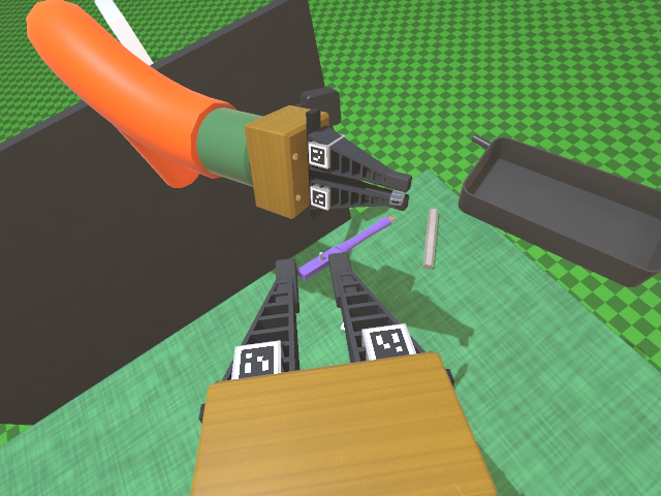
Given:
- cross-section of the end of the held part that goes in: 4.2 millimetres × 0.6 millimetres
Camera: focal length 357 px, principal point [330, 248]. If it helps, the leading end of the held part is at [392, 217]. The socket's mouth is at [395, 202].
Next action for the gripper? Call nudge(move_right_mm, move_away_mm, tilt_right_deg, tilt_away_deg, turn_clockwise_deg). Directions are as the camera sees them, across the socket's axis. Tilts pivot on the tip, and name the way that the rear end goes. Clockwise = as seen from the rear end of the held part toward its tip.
nudge(-1.6, 0.6, 27, -6, 2)
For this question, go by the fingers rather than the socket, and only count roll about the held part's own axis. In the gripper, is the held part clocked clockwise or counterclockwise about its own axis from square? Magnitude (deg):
Hard to tell from this view: probably between 8 degrees clockwise and 37 degrees counterclockwise. I'd look again from closer, or from another side.
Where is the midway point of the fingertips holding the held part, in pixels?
[312, 261]
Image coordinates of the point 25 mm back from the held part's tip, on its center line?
[366, 234]
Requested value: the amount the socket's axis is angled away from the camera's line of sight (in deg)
31
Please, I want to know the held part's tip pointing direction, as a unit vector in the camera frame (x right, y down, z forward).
[0.72, -0.44, 0.54]
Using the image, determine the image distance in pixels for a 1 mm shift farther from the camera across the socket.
1.3
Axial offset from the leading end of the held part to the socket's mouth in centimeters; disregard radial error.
1.98 cm
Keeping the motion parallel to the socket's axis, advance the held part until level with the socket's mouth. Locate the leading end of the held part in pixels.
[398, 202]
